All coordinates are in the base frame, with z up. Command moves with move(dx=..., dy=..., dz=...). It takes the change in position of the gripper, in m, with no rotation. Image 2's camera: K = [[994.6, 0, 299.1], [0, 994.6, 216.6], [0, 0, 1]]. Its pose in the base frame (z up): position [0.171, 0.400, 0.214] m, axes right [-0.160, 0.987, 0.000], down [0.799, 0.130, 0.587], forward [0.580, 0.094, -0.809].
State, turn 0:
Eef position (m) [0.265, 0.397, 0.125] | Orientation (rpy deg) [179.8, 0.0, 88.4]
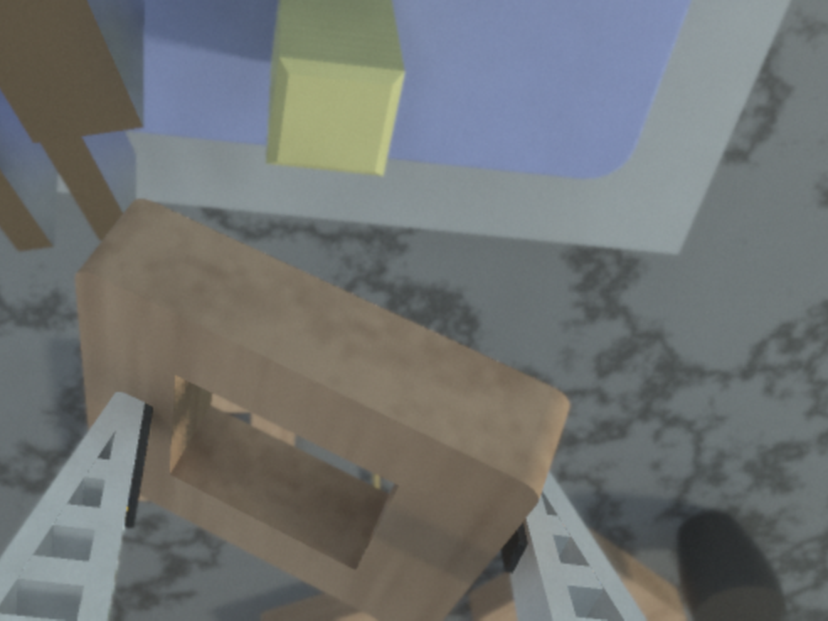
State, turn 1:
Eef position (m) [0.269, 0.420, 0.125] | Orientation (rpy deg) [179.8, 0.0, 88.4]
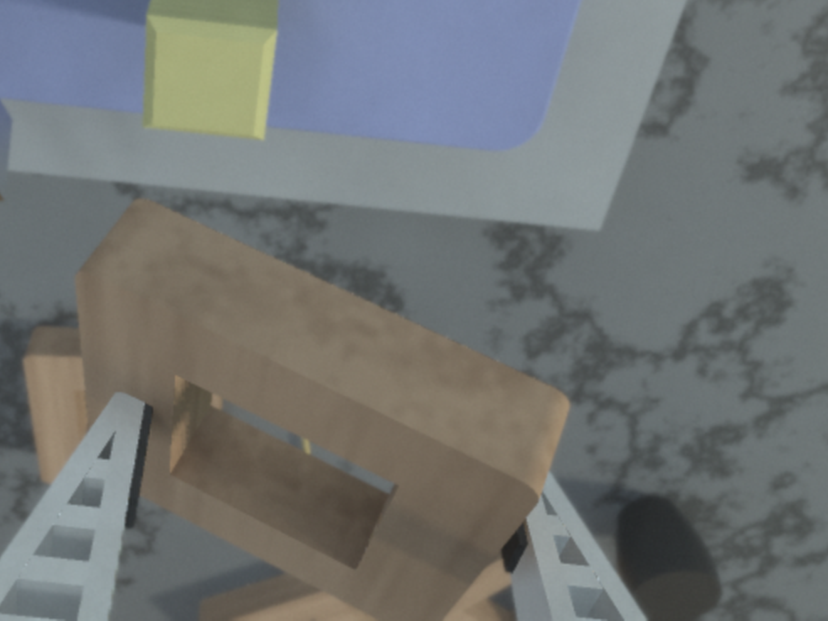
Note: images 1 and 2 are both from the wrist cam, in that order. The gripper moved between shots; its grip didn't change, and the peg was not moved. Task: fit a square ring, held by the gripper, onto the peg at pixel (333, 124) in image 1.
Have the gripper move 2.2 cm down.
move(dx=0.000, dy=0.000, dz=-0.022)

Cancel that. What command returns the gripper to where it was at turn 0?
move(dx=-0.004, dy=-0.023, dz=0.000)

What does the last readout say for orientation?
[179.8, 0.0, 88.4]
